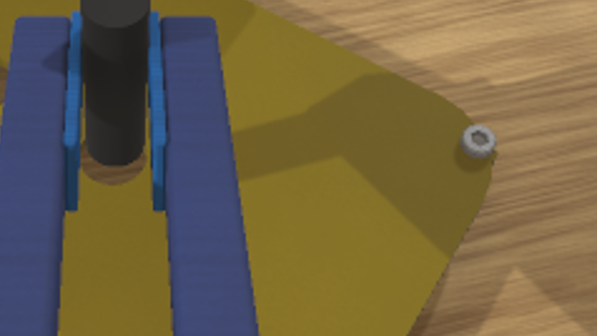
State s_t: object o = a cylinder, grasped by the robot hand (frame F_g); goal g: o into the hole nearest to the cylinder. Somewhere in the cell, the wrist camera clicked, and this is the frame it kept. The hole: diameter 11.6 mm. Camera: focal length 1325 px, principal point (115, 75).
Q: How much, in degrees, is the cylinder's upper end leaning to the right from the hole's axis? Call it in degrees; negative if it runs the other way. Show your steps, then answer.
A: Tip at (115, 141)
30 mm back along its center line: (115, 29)
If it were straight, that would be at (112, 25)
The difference has a component of 2.8 px to the right
At about 7.3 px/mm, that's 2.8 / 7.3 = 0.4 mm
Its upper end leans asin(0.4 / 30) = 1° that way, so its tip points to the left
Answer: 1

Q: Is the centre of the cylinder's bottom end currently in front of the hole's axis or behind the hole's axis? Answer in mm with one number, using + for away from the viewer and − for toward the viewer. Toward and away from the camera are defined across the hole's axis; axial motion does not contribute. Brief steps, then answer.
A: Tip at (115, 141), hole at (112, 155)
Gap along the axis ≈ 15.5 mm
Pushed straight in, it lands at (116, 190)
Its miss has a component of 35.3 px toward the viewer
Scale that way ≈ 5.18 px/mm
Offset = 35.3 / 5.18 = 6.8 mm
Answer: -6.8
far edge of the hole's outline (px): (111, 126)
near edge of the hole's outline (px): (113, 185)
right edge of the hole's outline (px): (147, 154)
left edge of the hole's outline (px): (78, 156)
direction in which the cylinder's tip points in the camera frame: [0.00, 0.55, 0.84]
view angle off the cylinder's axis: 30°
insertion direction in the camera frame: [0.01, 0.57, 0.82]
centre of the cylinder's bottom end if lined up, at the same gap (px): (111, 104)
